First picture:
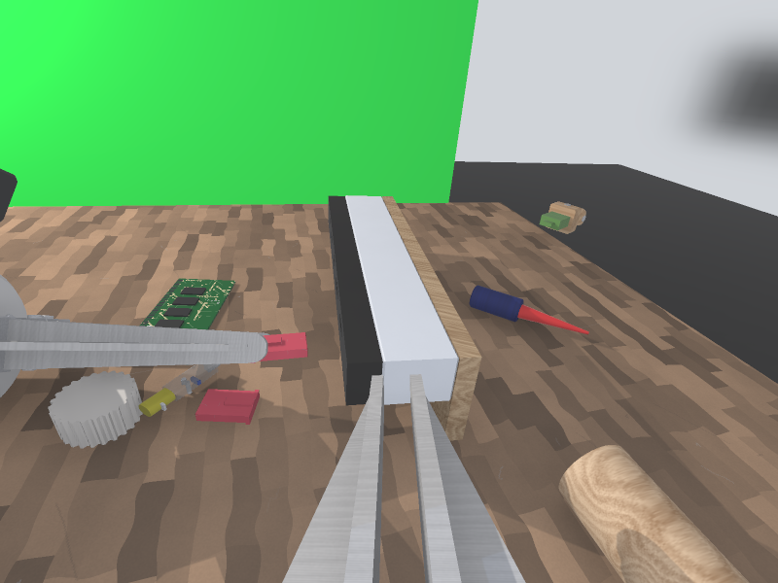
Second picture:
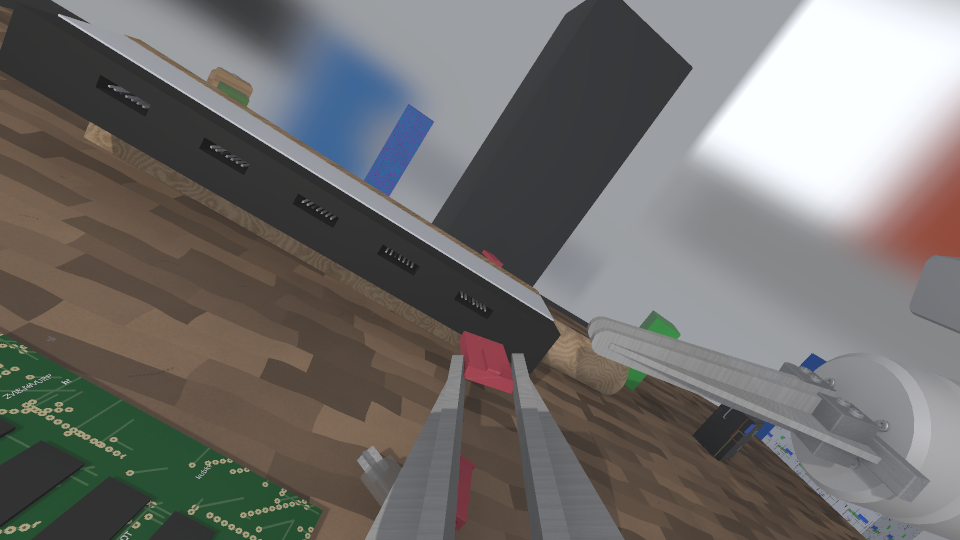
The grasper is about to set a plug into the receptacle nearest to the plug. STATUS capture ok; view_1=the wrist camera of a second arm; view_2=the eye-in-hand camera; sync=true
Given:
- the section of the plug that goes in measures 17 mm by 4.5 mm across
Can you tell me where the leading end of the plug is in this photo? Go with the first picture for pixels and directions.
[306, 344]
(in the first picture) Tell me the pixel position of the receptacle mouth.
[340, 324]
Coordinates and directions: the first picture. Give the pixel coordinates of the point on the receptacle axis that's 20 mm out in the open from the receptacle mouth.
[299, 325]
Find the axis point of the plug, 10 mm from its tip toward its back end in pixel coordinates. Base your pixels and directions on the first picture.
[285, 345]
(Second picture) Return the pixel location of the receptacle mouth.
[473, 305]
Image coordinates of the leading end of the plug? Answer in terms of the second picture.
[481, 342]
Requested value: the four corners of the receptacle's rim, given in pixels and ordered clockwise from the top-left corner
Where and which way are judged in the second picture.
[459, 290], [493, 310], [487, 319], [453, 299]
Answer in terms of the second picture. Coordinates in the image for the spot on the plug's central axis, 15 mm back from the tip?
[486, 362]
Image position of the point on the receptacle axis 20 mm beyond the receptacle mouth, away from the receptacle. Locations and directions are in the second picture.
[476, 325]
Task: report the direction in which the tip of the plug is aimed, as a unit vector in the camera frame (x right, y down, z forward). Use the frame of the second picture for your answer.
[-0.12, -0.34, 0.93]
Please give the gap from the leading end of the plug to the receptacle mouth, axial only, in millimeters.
16.6
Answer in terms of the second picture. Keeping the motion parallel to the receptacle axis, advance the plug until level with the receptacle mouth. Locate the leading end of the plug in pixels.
[478, 324]
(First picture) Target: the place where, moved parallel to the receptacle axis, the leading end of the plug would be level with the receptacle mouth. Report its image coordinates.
[341, 342]
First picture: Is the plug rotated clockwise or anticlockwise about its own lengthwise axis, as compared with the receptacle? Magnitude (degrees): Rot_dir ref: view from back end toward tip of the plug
9 degrees anticlockwise
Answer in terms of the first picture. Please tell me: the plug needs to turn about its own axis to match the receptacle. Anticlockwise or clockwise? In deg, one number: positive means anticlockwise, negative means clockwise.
-9
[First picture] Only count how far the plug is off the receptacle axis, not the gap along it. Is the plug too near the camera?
Yes
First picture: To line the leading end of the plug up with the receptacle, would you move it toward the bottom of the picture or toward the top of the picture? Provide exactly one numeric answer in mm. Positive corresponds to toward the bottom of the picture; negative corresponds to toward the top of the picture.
-9.0
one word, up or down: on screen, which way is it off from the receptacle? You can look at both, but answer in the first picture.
down
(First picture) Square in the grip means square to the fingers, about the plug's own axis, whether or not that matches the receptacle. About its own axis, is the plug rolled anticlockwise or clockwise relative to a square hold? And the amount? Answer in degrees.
27 degrees clockwise
